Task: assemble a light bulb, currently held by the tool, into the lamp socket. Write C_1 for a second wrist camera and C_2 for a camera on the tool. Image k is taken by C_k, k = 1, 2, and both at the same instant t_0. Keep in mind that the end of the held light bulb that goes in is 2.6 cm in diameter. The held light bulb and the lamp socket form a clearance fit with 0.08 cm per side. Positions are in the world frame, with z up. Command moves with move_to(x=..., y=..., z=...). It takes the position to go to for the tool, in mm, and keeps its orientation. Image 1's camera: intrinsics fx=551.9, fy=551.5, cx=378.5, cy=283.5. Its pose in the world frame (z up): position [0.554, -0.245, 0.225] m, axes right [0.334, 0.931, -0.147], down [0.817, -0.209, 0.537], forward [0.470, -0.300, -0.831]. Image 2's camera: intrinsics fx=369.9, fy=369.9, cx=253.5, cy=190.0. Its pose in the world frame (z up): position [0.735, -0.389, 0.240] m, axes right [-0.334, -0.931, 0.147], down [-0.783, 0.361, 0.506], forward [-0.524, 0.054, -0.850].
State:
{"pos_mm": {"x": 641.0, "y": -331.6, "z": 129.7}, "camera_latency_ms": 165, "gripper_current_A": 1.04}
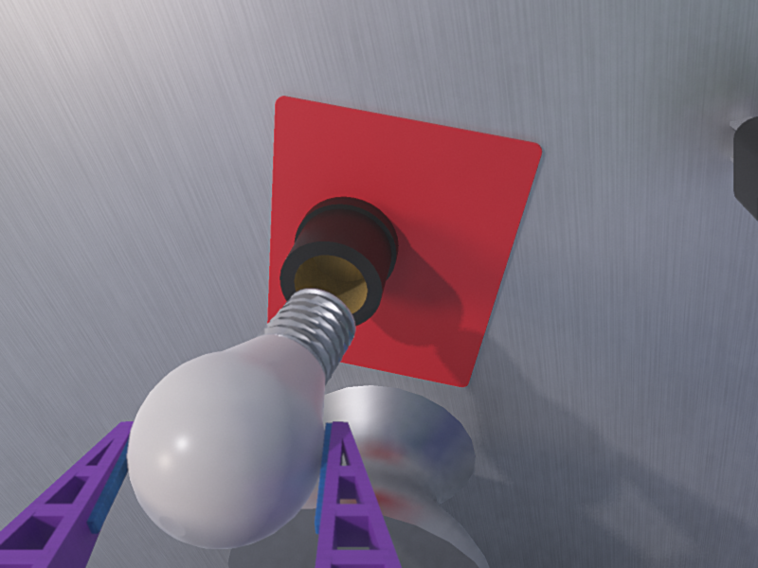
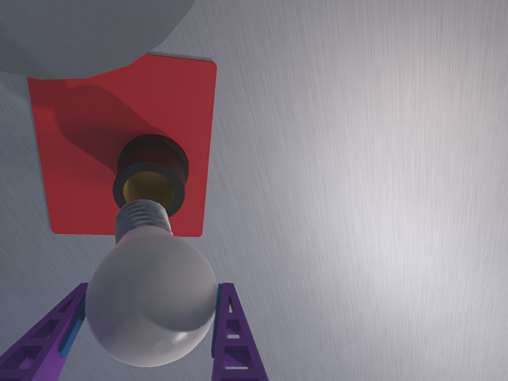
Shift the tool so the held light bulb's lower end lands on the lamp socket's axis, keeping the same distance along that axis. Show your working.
Now at {"x": 641.0, "y": -331.6, "z": 129.7}
Move by {"x": 1.3, "y": -2.8, "z": 0.0}
x: 641.0 + 1.3 = 642.3
y: -331.6 - 2.8 = -334.4
z: 129.7 + 0.0 = 129.7
Answer: move_to(x=642.3, y=-334.4, z=129.7)
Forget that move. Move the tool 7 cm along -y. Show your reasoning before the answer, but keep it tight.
Now at {"x": 641.0, "y": -331.6, "z": 129.7}
Move by {"x": 0.0, "y": -70.0, "z": 0.0}
x: 641.0 + 0.0 = 641.0
y: -331.6 - 70.0 = -401.6
z: 129.7 + 0.0 = 129.7
Answer: move_to(x=641.0, y=-401.6, z=129.7)
